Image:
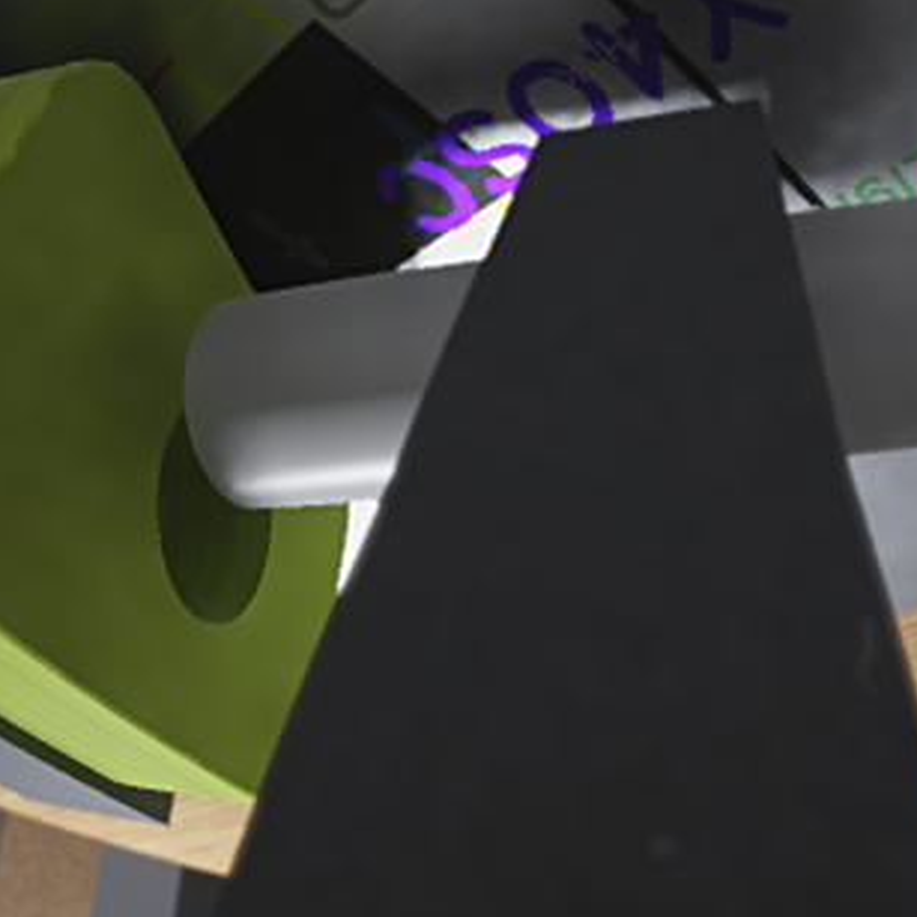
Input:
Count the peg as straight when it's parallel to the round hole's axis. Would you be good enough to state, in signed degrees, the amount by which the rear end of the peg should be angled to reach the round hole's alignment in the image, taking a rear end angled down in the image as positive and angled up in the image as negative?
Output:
+4°
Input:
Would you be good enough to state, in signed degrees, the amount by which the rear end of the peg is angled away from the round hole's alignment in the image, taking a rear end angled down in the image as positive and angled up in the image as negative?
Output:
-4°
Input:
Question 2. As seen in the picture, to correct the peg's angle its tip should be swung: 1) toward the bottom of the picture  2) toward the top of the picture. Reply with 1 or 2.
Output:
2
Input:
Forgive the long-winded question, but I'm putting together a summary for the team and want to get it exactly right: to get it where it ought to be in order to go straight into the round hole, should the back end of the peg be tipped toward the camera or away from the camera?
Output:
Away
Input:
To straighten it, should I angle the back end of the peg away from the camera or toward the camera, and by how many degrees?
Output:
Away from the camera, 7 degrees
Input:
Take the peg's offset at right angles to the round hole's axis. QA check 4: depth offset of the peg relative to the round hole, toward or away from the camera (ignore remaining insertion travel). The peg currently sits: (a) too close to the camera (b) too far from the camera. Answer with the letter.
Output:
a
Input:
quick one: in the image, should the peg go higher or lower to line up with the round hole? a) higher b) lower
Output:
b
